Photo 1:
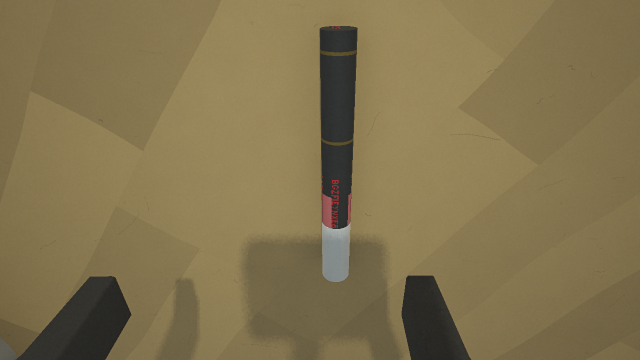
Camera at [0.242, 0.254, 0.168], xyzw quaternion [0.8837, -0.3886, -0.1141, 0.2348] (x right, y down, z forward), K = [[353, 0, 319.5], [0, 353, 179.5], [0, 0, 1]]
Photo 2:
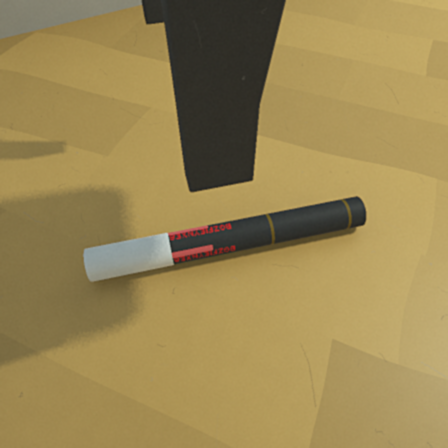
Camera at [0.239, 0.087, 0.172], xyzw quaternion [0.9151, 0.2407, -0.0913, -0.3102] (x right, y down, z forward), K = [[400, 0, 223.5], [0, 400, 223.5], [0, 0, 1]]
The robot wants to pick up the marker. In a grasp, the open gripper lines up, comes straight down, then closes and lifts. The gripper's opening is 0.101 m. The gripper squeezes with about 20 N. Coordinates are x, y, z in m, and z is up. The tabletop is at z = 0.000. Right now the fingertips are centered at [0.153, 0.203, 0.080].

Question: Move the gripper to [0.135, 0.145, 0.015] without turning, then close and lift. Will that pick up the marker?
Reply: No.
